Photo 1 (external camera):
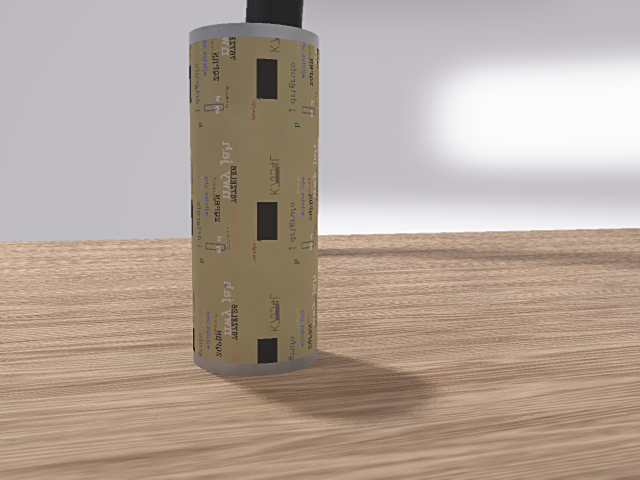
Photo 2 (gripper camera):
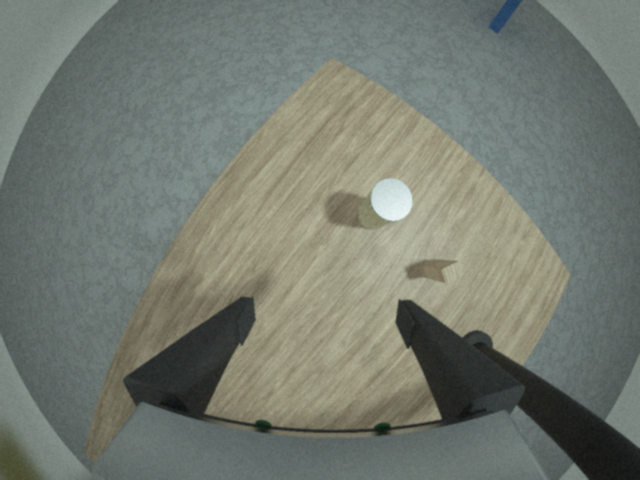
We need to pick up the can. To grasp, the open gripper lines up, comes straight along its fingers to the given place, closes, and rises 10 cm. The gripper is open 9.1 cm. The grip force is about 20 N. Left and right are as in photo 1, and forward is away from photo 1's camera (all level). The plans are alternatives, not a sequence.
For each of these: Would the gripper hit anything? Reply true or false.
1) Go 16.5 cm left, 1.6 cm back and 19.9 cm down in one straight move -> true
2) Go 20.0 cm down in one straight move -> false
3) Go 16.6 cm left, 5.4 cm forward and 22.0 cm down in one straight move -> false
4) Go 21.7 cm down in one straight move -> false
